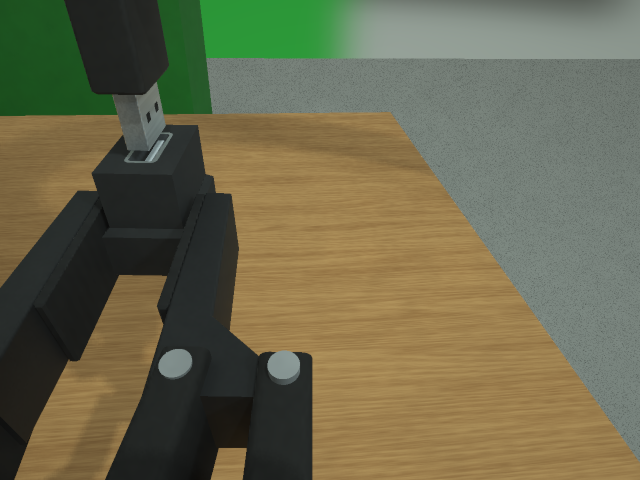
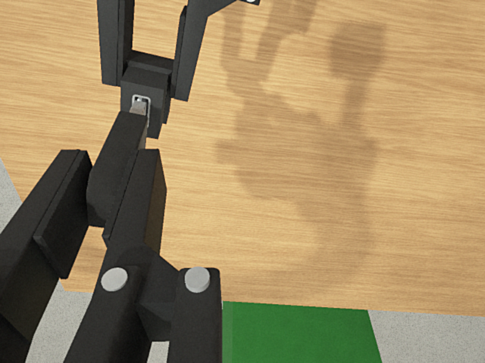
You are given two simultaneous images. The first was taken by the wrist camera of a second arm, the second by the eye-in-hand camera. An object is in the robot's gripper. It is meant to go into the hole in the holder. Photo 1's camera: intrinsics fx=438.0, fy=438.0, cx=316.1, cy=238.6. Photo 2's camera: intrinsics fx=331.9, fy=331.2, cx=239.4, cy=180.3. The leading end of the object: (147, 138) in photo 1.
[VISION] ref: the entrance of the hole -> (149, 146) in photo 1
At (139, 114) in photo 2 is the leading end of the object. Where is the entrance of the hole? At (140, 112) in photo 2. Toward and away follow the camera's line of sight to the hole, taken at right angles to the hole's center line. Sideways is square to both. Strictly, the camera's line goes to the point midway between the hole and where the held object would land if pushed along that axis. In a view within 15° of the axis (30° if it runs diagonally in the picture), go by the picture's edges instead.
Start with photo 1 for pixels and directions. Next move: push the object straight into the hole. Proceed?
Yes. It's lined up and straight, so push it straight in.
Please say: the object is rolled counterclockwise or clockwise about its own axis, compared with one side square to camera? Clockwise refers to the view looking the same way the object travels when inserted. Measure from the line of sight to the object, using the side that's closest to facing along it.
Clockwise
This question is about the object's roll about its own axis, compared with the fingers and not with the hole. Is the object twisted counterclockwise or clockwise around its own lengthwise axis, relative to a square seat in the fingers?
Clockwise
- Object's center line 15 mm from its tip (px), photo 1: (130, 63)
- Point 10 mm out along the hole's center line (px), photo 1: (138, 100)
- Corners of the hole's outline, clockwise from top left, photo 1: (146, 133), (170, 134), (153, 161), (127, 161)
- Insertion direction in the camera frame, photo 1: [-0.02, 0.79, 0.62]
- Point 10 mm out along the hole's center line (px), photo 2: (135, 126)
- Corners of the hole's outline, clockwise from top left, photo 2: (134, 96), (148, 99), (146, 127), (133, 124)
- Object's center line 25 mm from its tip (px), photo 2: (124, 154)
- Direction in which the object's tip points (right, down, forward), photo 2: [-0.03, -0.67, 0.74]
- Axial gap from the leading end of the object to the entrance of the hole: 2.0 mm
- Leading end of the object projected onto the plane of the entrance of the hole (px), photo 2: (140, 112)
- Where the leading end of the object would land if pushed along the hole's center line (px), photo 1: (149, 146)
